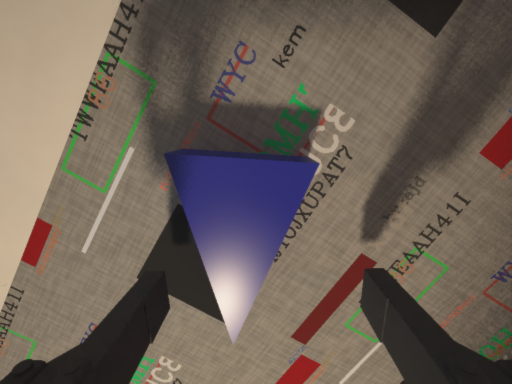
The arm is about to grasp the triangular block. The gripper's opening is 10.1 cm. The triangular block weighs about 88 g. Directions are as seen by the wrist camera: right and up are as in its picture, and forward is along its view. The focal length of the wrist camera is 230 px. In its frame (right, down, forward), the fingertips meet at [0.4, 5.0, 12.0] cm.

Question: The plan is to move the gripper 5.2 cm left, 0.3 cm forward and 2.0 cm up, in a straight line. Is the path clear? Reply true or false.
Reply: false

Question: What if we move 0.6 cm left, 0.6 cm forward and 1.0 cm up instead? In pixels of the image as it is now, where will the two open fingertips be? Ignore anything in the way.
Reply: [160, 266] and [345, 264]

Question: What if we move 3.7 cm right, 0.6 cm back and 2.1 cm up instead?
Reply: [236, 252] and [442, 250]

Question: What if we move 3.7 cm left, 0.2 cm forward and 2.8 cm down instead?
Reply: [99, 339] and [288, 338]

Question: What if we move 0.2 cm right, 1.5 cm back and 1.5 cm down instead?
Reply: [159, 335] and [381, 334]
